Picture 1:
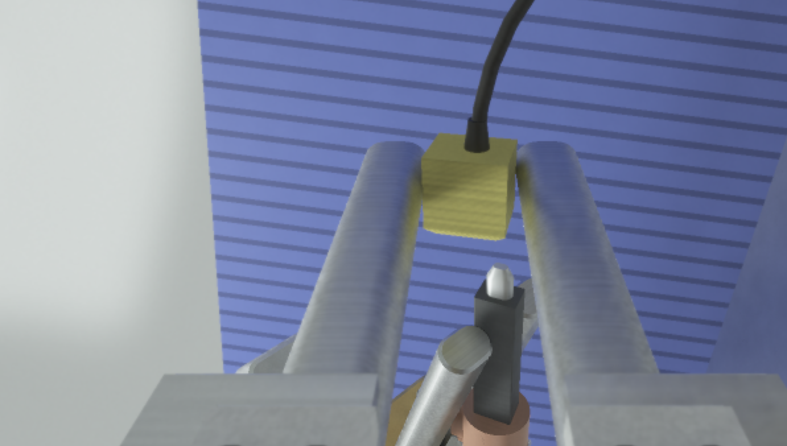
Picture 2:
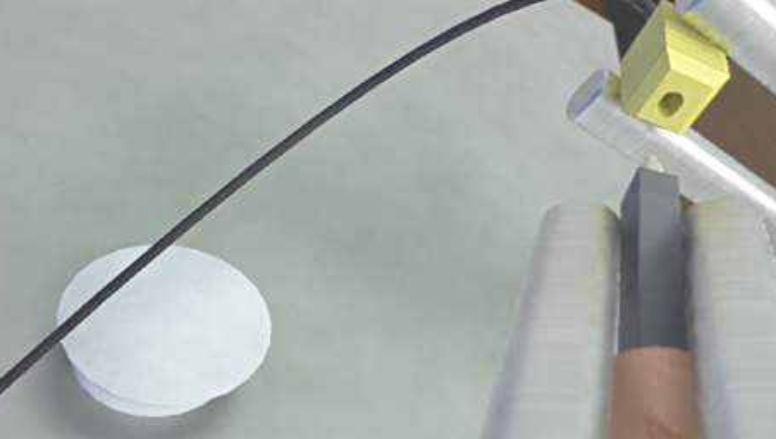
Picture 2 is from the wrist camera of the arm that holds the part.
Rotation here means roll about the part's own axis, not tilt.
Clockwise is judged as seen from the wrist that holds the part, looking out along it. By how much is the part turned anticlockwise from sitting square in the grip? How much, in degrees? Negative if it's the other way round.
-21

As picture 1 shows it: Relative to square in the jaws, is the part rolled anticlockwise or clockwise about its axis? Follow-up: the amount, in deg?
anticlockwise, 21 degrees

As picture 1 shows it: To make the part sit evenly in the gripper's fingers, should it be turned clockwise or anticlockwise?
clockwise

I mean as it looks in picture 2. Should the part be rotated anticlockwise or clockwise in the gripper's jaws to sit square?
anticlockwise
